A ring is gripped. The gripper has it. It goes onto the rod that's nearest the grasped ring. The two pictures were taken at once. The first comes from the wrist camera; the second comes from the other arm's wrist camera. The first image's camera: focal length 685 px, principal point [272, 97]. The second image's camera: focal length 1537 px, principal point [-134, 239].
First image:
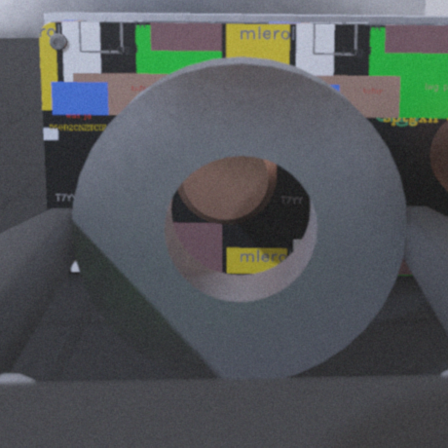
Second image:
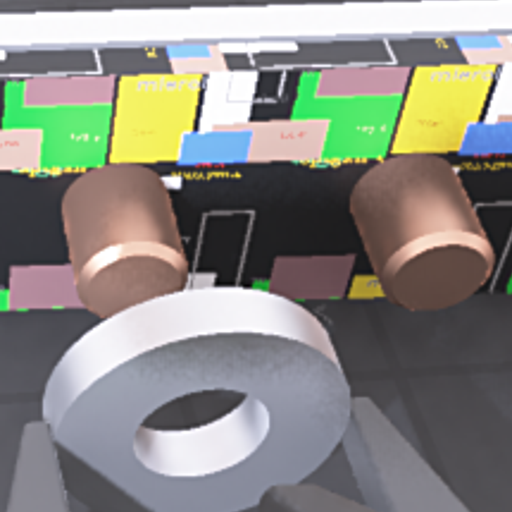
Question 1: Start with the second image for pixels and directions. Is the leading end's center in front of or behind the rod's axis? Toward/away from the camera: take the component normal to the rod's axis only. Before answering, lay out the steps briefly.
The second image: leading end at [187, 389], rod at [133, 288]
The first image: leading end at [241, 209], rod at [225, 178]
Let g be the gap along the axis, d the offset away from the second image's camera, and s the offset to the right in the second image
s ≈ 6.0 mm
In the second image it looks 22.2 mm out along the axis: 0.73 g + 0.68 d - 0.01 s = 22.2
In the first image it looks 5.0 mm out along the axis: 0.28 g + 0.83 d - 0.49 s = 5.0
Solving: g = 31.5 mm, d = -1.1 mm
Final answer: In front
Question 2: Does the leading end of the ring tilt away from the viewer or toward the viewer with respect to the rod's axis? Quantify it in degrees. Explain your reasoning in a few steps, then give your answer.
Leading end at [187, 389]
10 mm back along its center line: [199, 427]
If it were straight, that would be at [196, 428]
The difference has a component of 0.5 px away from the viewer
At about 3.11 px/mm, that's 0.5 / 3.11 = 0.2 mm
Its back end leans asin(0.2 / 10) = 1° that way, so its leading end points toward the viewer
Final answer: Toward, 1 deg
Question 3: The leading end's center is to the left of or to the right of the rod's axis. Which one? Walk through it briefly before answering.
Leading end at [187, 389], rod at [133, 288]
Gap along the axis ≈ 31.5 mm
Pushed straight on, it lands at [160, 278]
Its miss has a component of 28.0 px to the right
Scale that way ≈ 4.63 px/mm
Offset = 28.0 / 4.63 = 6.0 mm
Final answer: Right
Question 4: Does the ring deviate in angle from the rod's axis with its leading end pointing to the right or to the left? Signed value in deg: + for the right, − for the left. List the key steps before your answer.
Leading end at [187, 389]
10 mm back along its center line: [199, 427]
If it were straight, that would be at [196, 428]
The difference has a component of 2.5 px to the right
At about 5.11 px/mm, that's 2.5 / 5.11 = 0.5 mm
Its back end leans asin(0.5 / 10) = 3° that way, so its leading end points to the left
Final answer: -3
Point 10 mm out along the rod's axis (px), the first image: [221, 190]
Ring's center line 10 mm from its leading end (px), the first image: [241, 227]
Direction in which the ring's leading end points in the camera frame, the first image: [-0.04, -0.16, 0.99]
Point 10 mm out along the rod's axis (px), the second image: [141, 322]
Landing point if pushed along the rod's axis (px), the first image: [248, 167]
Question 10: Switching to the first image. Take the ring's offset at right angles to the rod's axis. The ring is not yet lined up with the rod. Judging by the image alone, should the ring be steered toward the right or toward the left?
Toward the left
